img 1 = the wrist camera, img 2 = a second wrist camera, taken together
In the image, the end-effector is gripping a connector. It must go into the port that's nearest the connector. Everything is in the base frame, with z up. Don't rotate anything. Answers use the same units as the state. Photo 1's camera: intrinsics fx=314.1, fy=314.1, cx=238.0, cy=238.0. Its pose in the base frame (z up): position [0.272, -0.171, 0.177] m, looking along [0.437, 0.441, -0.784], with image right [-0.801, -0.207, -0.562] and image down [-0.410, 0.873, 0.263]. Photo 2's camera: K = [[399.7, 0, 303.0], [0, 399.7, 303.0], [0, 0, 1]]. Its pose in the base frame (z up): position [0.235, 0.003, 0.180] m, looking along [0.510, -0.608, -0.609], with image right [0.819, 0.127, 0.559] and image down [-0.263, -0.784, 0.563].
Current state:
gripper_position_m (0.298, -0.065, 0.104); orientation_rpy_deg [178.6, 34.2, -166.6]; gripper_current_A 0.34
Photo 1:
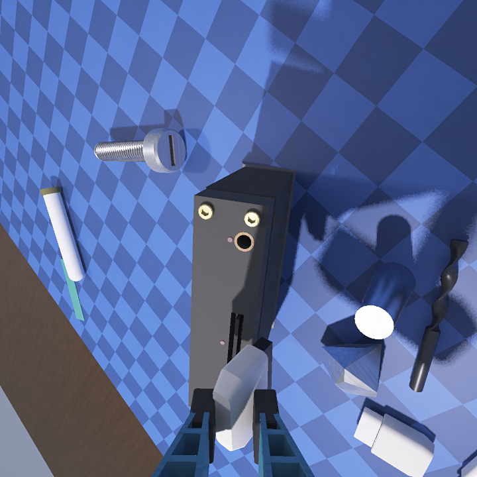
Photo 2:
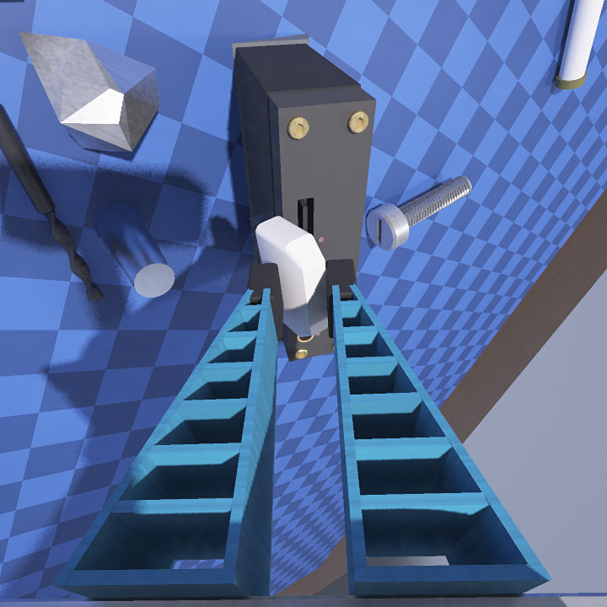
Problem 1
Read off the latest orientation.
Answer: [178.6, 34.2, -166.6]
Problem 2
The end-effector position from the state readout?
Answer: (0.298, -0.065, 0.104)
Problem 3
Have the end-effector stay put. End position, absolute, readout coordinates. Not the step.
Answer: (0.298, -0.065, 0.104)
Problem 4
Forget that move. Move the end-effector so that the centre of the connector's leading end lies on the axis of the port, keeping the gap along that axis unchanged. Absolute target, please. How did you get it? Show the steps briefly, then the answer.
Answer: Now at (0.298, -0.065, 0.104)
Move by (0.015, 0.001, 0.005)
x: 0.298 + 0.015 = 0.313
y: -0.065 + 0.001 = -0.064
z: 0.104 + 0.005 = 0.109
So: (0.313, -0.064, 0.109)
